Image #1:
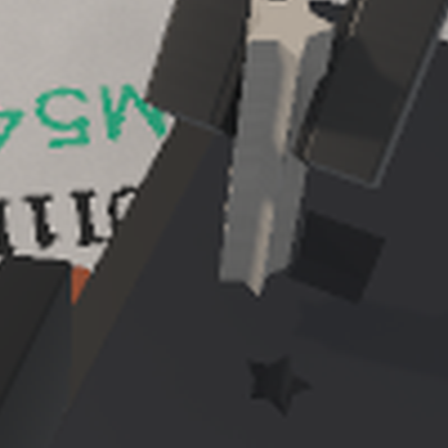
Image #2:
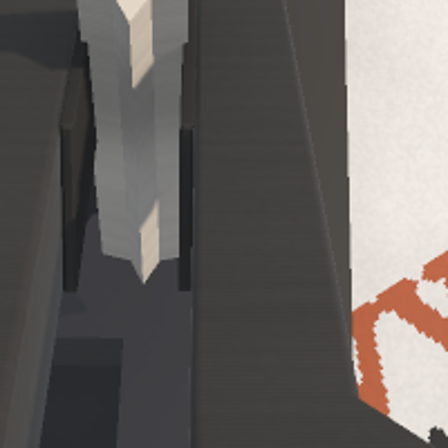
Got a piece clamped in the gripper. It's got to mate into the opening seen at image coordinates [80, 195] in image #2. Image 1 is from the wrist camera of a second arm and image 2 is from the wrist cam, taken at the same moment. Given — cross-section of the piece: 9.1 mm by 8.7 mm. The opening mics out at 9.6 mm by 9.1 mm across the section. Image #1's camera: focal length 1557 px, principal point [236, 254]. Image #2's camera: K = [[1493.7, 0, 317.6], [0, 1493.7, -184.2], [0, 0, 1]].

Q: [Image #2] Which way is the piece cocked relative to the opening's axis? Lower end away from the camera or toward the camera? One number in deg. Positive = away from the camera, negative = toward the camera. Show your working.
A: Lower end at [146, 241]
30 mm back along its center line: [139, 102]
If it were straight, that would be at [143, 130]
The difference has a component of 28.2 px away from the camera
At about 10.16 px/mm, that's 28.2 / 10.16 = 2.8 mm
Its top leans asin(2.8 / 30) = 5° that way, so its lower end points toward the camera
Answer: -5
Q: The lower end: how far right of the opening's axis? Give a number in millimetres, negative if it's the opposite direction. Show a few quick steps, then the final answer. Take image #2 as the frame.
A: Lower end at [146, 241], opening at [80, 195]
Gap along the axis ≈ 10.9 mm
Pushed straight in, it lands at [147, 274]
Its miss has a component of 60.5 px right
Scale that way ≈ 8.8 px/mm
Offset = 60.5 / 8.8 = 6.9 mm
Answer: 6.9
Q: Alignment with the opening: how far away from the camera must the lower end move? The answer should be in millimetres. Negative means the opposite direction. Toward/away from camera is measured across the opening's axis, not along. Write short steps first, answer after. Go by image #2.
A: Image #2: lower end at [146, 241], opening at [80, 195]
Image #1: lower end at [250, 263], opening at [275, 382]
Let g be the gap along the axis, d the offset away from image #2's camera, and s the offset to the right in image #2
s ≈ 6.9 mm
In image #2 it looks -5.9 mm out along the axis: 0.36 g + 0.93 d - 0.05 s = -5.9
In image #1 it looks 14.5 mm out along the axis: 0.5 g - 0.87 d + 0.03 s = 14.5
Solving: g = 10.9 mm, d = -10.2 mm
Answer: 10.2
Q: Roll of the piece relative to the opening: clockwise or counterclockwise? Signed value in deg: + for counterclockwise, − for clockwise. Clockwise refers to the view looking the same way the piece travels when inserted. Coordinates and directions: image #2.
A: -1
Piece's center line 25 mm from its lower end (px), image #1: [266, 160]
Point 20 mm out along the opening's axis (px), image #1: [293, 302]
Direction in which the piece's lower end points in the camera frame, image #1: [-0.07, 0.48, 0.87]
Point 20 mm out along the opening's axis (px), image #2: [71, 126]
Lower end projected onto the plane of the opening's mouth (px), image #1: [243, 307]
